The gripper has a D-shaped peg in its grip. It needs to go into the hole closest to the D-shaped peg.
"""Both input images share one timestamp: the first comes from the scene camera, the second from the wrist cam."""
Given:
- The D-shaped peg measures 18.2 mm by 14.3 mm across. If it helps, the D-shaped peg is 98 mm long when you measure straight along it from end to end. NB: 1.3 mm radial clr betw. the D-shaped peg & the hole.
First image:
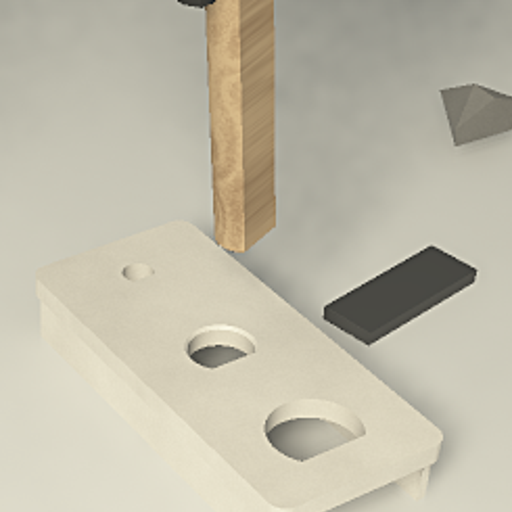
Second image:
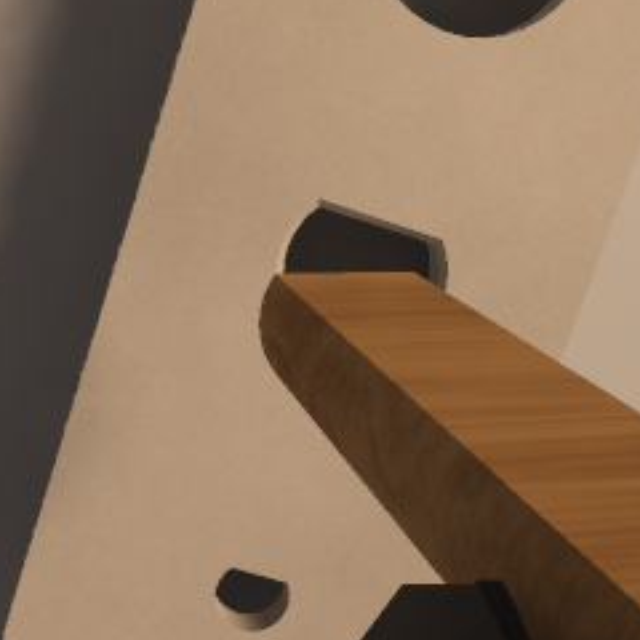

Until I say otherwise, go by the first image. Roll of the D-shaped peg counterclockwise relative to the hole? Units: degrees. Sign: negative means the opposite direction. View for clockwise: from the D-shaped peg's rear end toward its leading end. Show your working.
Across its leading end, its midline runs from (228, 228) to (263, 242)
Matched to the hole, that would run from (233, 225) to (258, 245)
So it's rolled about 18° counterclockwise
Final answer: +18

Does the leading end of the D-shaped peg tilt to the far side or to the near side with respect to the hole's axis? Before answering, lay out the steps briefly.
If it were straight, the D-shaped peg would be seen about 58° from end-on
It's seen about 54° from end-on
Its rear end leans 58 - 54 = 4° to the near side, so its leading end points to the far side
Final answer: far side

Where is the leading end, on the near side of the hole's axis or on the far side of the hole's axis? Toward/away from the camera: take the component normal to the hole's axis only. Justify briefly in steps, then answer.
The first image: leading end at (245, 235), hole at (221, 347)
The second image: leading end at (341, 319), hole at (362, 273)
Let g be the gap along the axis, d the offset away from the first image's camera, and s the offset to the right in the first image
s ≈ 4.4 mm
In the first image it looks 32.4 mm out along the axis: 0.81 g + 0.59 d = 32.4
In the second image it looks 5.1 mm across the axis (down is positive): 0.96 d - 0.27 s = 5.1
Solving: g = 35.2 mm, d = 6.6 mm
Final answer: far side

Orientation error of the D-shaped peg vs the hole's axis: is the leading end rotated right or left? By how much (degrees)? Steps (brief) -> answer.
Leading end at (245, 235)
50 mm back along its center line: (242, 79)
If it were straight, that would be at (259, 73)
The difference has a component of 17.1 px left
At about 3.74 px/mm, that's 17.1 / 3.74 = 4.6 mm
Its rear end leans asin(4.6 / 50) = 5° that way, so its leading end points right
Final answer: right, 5 degrees
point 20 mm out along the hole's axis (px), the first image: (226, 292)
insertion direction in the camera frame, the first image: [0.00, 0.69, 0.73]
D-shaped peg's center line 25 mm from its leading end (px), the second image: (407, 377)
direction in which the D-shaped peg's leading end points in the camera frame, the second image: [-0.22, -0.29, 0.93]
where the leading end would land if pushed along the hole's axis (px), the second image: (302, 274)
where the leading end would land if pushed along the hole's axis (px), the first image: (237, 335)

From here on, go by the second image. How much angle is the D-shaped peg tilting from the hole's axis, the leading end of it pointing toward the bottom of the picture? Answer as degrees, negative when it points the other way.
-3
